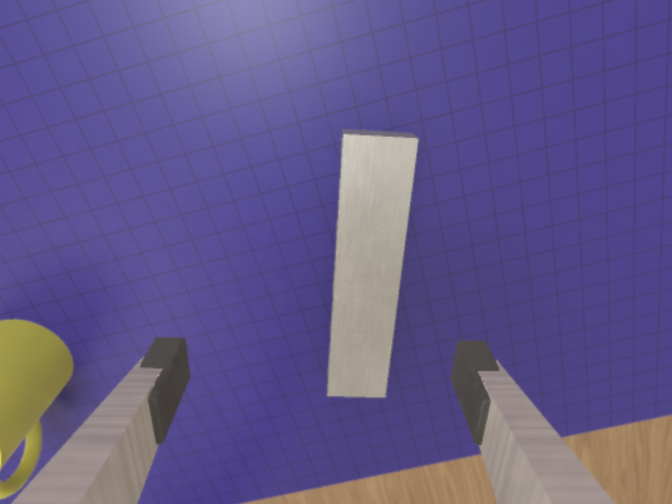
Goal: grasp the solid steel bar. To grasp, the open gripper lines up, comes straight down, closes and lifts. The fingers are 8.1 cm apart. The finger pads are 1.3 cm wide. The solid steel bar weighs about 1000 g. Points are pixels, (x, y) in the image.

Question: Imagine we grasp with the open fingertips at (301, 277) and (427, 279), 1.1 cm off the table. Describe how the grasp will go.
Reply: It's held firmly, and lifts cleanly.
